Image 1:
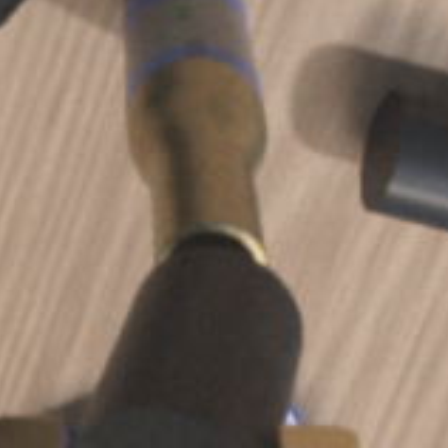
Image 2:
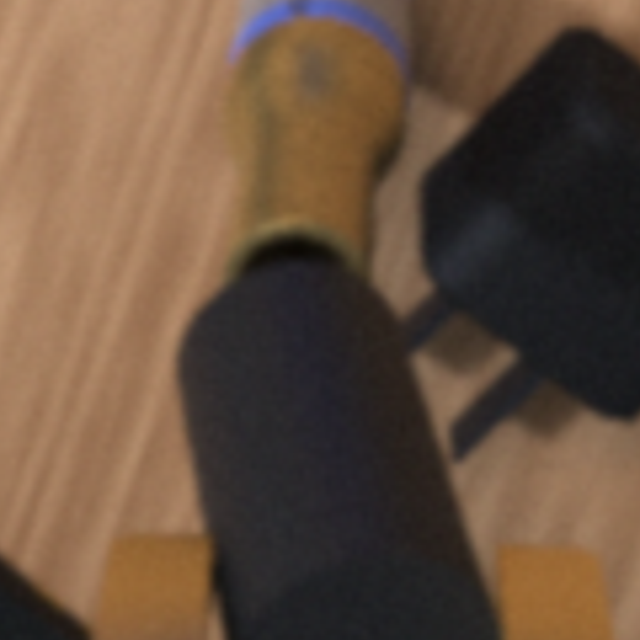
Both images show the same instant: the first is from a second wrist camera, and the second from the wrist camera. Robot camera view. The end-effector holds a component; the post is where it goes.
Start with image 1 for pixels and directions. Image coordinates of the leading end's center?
[217, 326]

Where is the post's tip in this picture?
[211, 272]

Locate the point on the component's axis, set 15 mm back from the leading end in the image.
[192, 403]

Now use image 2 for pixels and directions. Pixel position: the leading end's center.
[289, 355]

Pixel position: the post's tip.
[296, 289]

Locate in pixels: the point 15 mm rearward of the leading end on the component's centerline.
[323, 489]

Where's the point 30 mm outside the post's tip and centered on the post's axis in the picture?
[272, 521]

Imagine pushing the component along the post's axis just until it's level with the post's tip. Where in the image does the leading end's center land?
[296, 288]

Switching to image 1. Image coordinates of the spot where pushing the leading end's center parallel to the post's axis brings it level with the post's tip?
[211, 273]

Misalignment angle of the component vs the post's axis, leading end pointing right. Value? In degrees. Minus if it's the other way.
12.0

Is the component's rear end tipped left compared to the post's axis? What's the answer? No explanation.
yes

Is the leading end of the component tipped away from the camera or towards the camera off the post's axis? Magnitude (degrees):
7.1 degrees away

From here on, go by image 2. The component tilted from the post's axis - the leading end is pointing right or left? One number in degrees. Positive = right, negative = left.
-13.2
